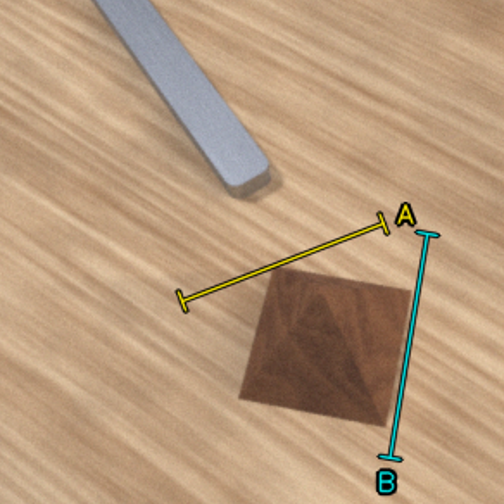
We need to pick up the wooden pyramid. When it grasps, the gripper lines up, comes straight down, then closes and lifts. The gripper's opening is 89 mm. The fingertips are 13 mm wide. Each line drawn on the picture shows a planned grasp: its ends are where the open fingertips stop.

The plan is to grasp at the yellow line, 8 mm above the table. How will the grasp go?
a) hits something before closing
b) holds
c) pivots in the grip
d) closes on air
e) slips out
e
